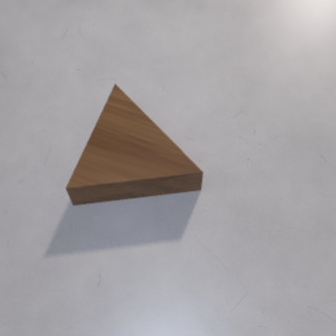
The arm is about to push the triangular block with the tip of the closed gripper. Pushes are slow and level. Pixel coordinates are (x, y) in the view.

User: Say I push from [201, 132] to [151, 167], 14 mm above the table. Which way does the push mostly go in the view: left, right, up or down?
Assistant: left

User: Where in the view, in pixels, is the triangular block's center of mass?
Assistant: [129, 156]

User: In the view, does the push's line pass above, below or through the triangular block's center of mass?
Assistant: Below it

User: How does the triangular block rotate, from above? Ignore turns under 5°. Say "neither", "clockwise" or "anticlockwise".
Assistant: clockwise
